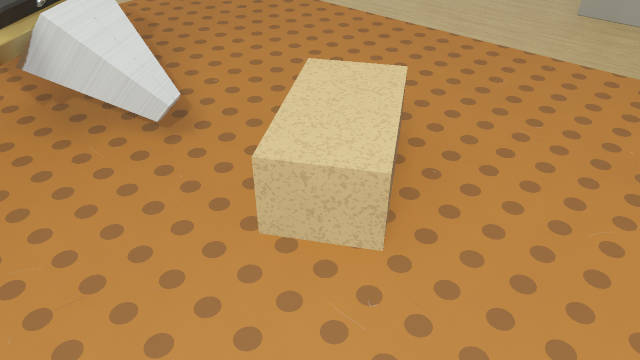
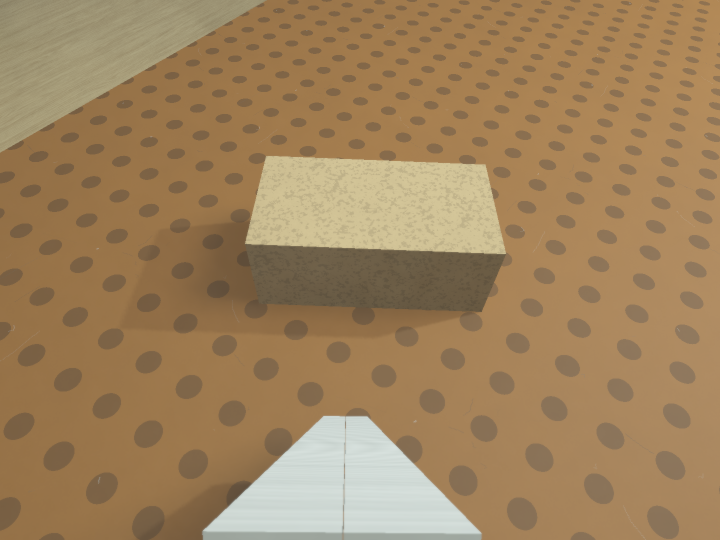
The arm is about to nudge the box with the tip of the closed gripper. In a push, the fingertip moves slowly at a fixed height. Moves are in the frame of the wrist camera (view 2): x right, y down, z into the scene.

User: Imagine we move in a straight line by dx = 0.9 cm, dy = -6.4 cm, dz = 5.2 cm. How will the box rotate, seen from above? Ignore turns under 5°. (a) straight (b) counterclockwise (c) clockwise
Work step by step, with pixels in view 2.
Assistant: The push goes from [345, 433] to [369, 246].
In view 2, it goes mostly up.
The center of mass is at [373, 233]. Projected to the push's height, it's at [373, 228].
The push's line passes through the center of mass.
Pushing up, through the center of mass, slides it with almost no turn.
Answer: a
